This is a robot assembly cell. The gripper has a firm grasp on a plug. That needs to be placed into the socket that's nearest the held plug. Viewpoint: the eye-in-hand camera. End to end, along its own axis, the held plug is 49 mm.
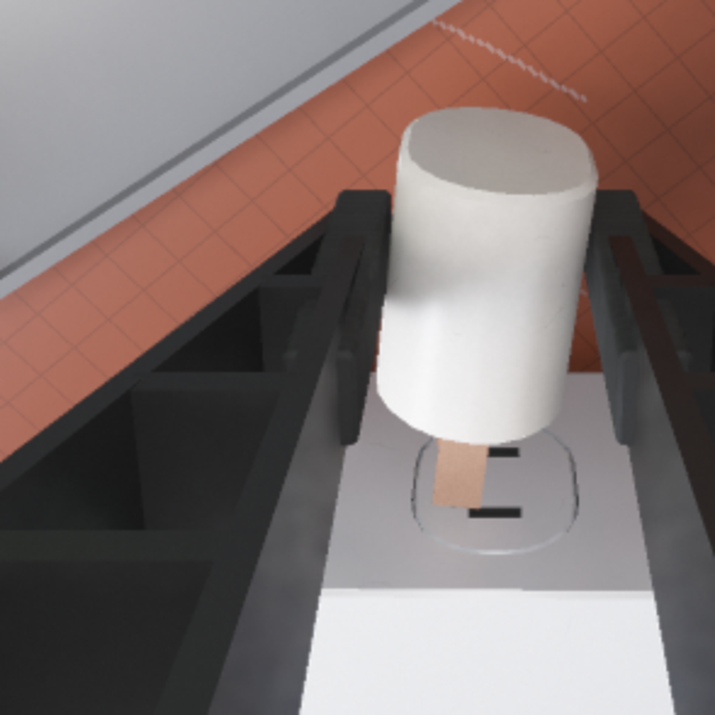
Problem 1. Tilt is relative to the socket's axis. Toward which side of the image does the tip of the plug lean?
Left

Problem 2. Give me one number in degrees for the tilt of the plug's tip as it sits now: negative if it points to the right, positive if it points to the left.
+7°

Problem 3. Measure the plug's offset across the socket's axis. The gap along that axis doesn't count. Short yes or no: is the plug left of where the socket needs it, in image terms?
Yes
